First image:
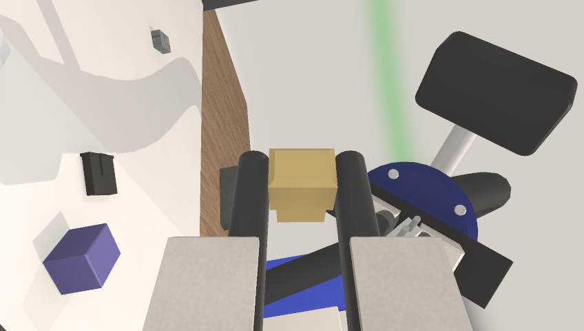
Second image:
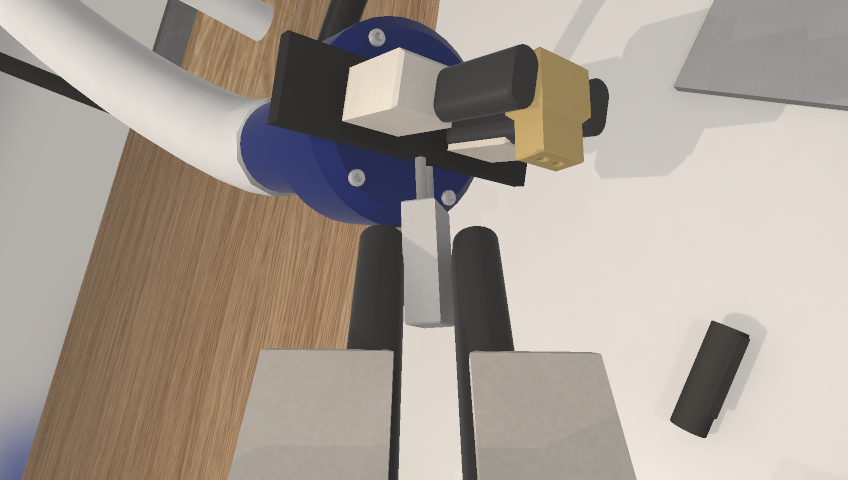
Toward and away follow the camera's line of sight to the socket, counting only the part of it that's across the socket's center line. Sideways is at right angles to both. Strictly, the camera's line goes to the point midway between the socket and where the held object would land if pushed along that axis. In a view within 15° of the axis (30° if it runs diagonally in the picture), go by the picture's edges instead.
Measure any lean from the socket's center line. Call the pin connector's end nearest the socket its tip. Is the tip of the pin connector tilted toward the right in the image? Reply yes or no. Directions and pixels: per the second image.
no
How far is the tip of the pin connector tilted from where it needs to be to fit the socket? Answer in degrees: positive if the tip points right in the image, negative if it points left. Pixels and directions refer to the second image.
-3.0°
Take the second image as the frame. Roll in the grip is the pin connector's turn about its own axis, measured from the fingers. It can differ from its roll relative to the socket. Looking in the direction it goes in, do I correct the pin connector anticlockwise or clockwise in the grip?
clockwise
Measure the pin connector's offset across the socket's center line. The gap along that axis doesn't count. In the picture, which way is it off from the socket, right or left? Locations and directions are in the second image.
left
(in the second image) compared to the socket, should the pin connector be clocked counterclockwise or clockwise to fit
counterclockwise
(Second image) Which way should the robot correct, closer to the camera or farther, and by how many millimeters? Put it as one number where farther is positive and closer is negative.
+23 mm
